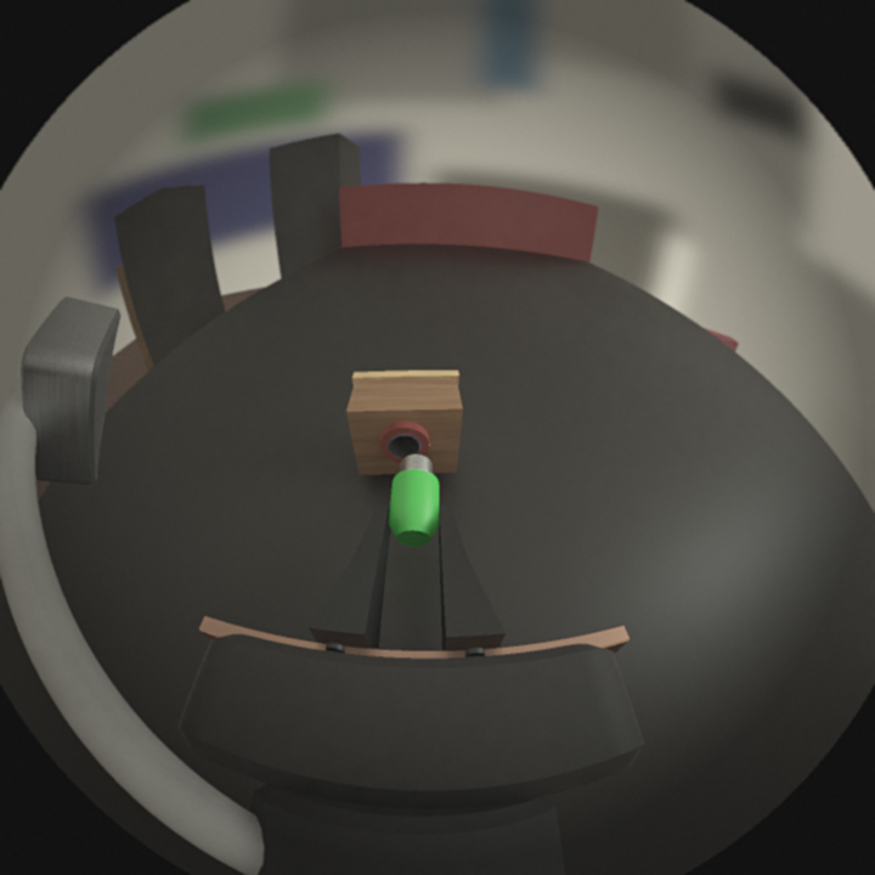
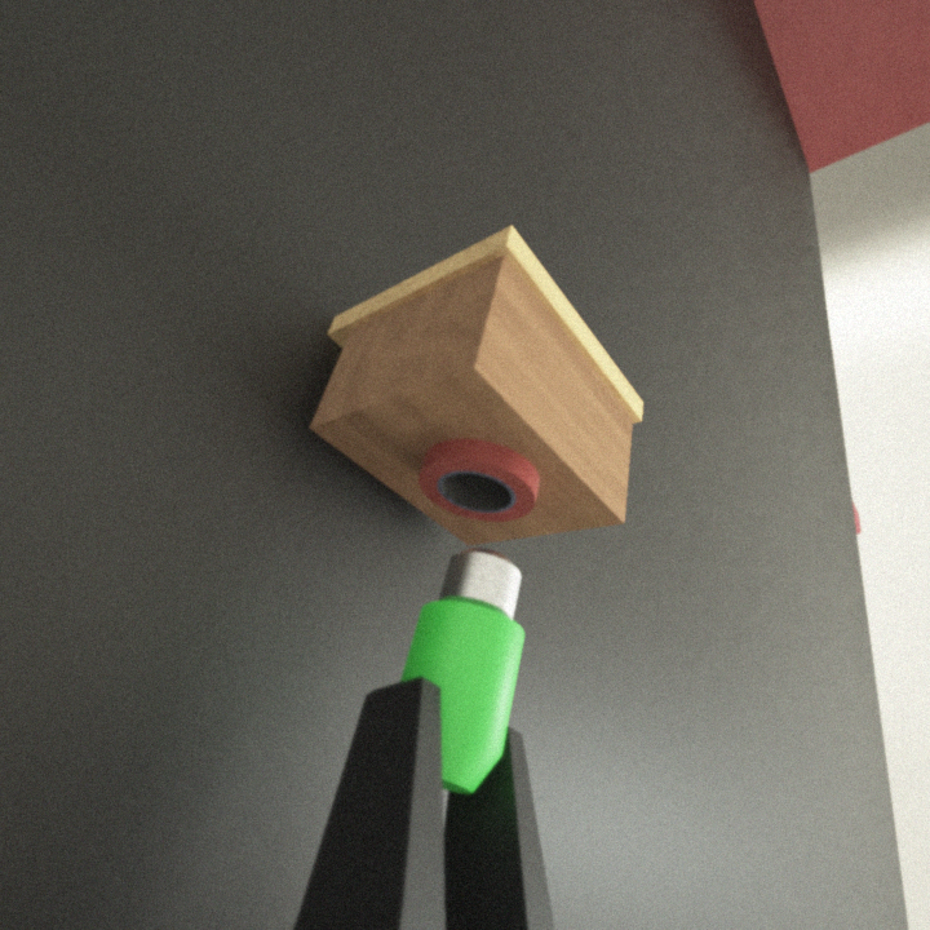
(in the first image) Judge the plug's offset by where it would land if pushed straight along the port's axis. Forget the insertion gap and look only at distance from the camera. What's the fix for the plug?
Move it away from the camera.
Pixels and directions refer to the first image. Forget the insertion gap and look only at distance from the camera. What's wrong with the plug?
Too close to the camera.
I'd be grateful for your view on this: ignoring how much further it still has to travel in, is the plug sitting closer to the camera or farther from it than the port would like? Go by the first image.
closer
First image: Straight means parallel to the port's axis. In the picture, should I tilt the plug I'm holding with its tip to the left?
Yes
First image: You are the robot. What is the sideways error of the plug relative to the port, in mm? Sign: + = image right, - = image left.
+6 mm
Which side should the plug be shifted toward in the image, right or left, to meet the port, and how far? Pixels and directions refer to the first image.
Left, 6 mm
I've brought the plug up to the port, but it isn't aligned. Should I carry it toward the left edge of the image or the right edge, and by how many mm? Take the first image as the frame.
The left edge, 6 mm
